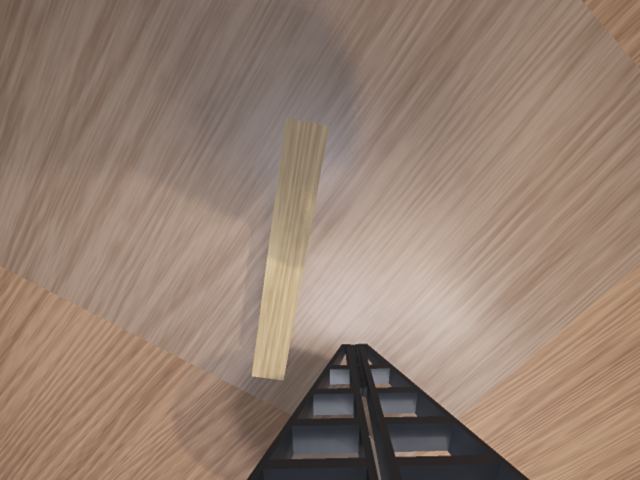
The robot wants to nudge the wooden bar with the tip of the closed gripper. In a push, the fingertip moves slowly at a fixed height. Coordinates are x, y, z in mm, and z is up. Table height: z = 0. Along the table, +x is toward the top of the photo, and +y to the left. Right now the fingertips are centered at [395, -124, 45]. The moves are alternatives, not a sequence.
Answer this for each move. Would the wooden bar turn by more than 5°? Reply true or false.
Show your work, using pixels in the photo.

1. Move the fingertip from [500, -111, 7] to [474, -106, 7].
Center of mass: [286, 264]
Path: [317, 66] to [306, 135]
The line of the push goes through the center of mass.
That leaves almost no lever to turn it.
Answer: false

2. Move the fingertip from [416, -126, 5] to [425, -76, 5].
Center of mass: [286, 264]
Path: [347, 259] to [246, 242]
Looking along the push, its line passes 7 mm right of the center of mass.
Pushing on the right turns it counterclockwise.
Answer: true

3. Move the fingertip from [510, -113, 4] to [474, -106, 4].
Center of mass: [286, 264]
Path: [321, 40] to [306, 136]
The line of the push goes through the center of mass.
That leaves almost no lever to turn it.
Answer: false
